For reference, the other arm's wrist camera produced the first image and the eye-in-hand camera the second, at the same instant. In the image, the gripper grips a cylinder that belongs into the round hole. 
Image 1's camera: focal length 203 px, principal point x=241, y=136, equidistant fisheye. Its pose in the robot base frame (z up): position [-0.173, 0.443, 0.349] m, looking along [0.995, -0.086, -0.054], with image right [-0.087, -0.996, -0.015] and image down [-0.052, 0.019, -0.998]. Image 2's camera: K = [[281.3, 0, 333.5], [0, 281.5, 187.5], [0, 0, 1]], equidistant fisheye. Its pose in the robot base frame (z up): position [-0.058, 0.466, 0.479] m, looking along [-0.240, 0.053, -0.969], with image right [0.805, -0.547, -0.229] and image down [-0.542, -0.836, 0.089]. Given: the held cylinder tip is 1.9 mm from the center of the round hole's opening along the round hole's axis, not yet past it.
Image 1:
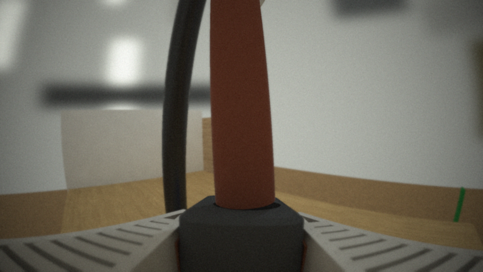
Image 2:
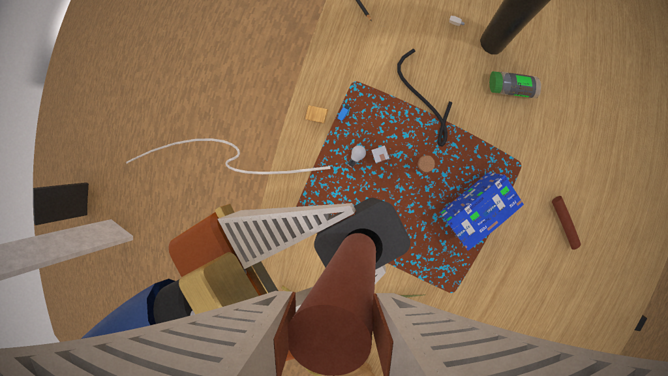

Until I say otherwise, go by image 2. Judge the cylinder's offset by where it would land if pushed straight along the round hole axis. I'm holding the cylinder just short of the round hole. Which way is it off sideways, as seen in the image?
Left.
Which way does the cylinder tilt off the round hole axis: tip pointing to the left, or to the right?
Right
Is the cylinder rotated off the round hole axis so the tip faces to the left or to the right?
Right
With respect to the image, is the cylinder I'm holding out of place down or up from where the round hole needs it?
down
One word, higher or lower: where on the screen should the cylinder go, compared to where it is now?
higher
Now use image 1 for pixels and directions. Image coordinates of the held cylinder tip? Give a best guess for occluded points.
x=245, y=200
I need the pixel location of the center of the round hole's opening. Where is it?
x=246, y=204
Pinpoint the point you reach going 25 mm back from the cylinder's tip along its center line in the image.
x=241, y=129
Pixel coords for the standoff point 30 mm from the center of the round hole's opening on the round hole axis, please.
x=248, y=124
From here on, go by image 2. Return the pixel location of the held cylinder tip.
x=357, y=250
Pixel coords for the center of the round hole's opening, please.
x=362, y=248
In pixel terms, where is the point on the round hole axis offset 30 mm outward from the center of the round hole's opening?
x=367, y=262
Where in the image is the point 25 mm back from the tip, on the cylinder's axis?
x=354, y=261
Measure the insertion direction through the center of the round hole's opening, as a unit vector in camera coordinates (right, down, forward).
[0.01, -0.01, 1.00]
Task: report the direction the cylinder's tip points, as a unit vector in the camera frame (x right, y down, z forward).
[0.15, 0.00, 0.99]
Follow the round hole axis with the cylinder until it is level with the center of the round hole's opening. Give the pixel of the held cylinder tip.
x=357, y=250
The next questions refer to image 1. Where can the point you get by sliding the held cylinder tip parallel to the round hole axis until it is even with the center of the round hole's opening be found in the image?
x=245, y=205
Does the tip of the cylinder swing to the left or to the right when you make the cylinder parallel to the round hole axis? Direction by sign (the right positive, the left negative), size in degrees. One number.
-4
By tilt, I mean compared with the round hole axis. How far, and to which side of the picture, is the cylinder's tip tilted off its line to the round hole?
4° to the right
